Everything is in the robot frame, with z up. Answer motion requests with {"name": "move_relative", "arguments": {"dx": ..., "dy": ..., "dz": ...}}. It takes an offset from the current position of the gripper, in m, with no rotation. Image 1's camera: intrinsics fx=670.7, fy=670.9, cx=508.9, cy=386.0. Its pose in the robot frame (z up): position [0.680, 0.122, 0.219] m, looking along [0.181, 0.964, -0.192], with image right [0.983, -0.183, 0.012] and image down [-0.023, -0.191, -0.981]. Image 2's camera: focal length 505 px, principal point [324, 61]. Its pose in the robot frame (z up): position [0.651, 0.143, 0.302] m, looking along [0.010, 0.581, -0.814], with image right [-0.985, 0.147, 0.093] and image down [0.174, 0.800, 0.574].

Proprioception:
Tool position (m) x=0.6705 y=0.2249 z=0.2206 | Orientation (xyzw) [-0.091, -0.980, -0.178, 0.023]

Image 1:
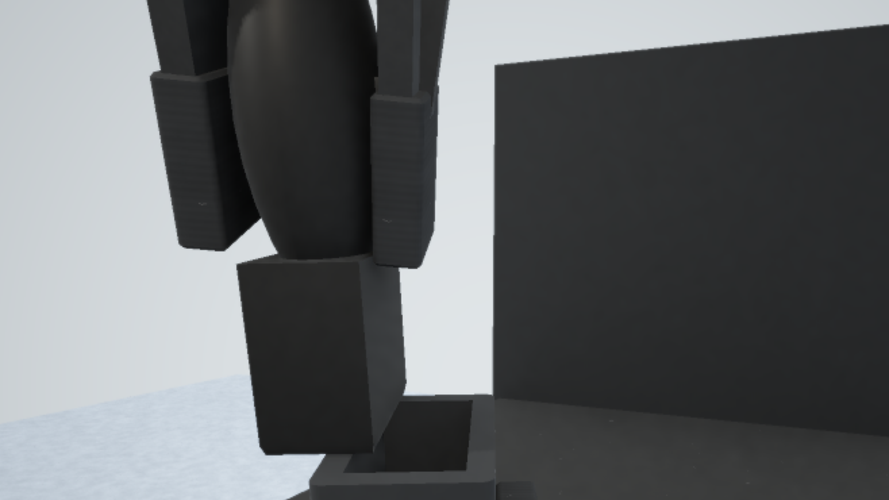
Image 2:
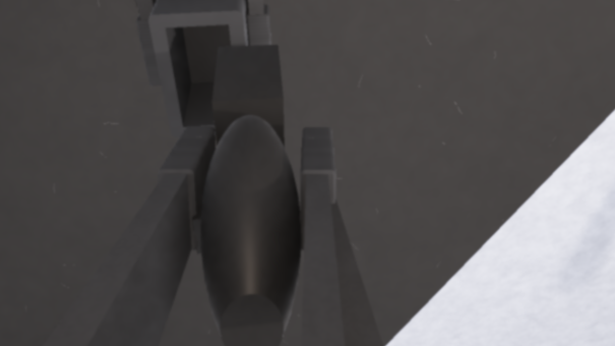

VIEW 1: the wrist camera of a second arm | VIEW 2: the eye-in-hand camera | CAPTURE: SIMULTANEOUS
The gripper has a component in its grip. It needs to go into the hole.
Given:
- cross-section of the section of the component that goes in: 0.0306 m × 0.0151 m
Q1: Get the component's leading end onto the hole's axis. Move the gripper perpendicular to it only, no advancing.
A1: {"name": "move_relative", "arguments": {"dx": 0.0109, "dy": -0.0070, "dz": -0.0001}}

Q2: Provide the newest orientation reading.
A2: [-0.091, -0.980, -0.178, 0.023]
